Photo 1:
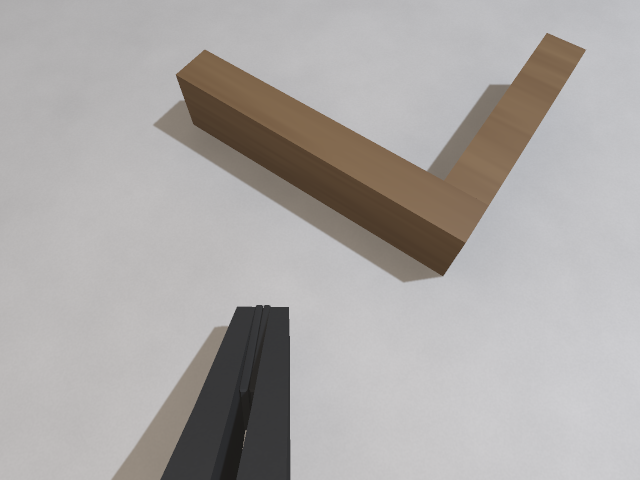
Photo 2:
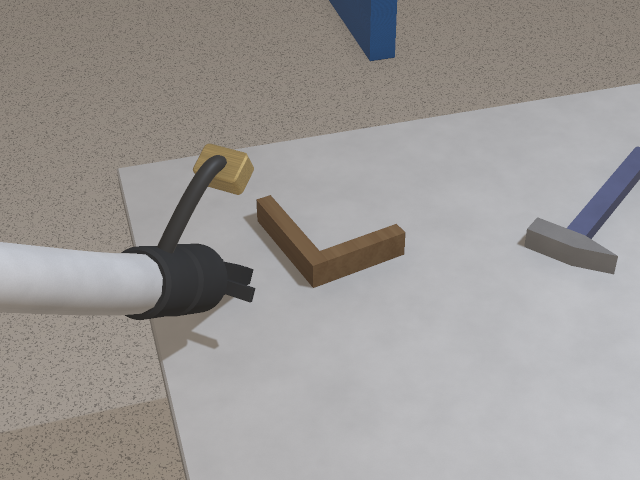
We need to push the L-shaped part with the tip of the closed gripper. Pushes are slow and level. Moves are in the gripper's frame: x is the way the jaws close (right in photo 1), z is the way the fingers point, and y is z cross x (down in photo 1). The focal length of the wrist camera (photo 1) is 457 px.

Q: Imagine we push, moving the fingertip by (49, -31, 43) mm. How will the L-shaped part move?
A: It slides, and turns counterclockwise by about 15° (seen from above).
